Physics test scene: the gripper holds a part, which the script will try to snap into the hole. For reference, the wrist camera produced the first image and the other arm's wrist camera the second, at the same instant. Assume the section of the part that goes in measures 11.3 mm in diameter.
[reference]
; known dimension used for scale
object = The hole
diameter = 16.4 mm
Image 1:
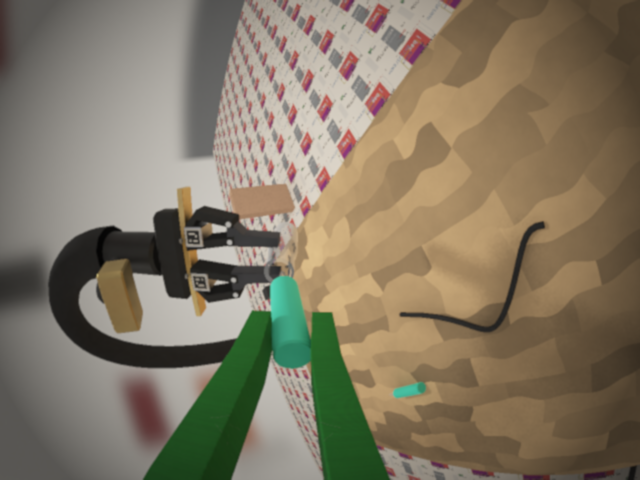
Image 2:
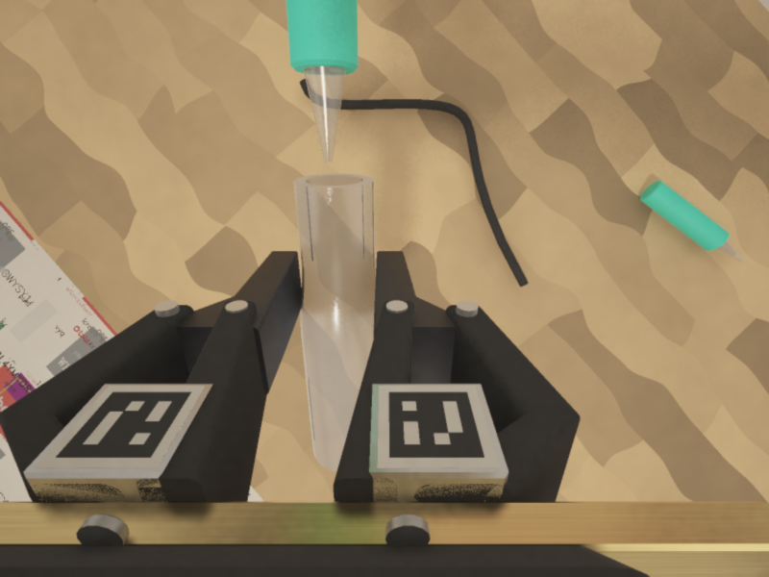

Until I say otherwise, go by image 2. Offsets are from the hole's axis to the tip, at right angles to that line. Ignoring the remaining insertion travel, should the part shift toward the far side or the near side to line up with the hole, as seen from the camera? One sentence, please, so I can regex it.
It should shift toward the near side.
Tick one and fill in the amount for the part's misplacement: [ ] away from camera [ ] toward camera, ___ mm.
Away from camera, 3.1 mm
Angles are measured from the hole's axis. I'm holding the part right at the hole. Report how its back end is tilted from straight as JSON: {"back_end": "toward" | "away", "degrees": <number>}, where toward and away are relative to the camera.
{"back_end": "away", "degrees": 6}
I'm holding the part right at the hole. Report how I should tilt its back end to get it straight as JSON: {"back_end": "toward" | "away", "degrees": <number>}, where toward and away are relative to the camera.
{"back_end": "toward", "degrees": 6}
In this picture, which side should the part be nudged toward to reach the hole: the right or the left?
It should be nudged toward the right.
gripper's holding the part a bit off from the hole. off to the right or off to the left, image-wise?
to the left
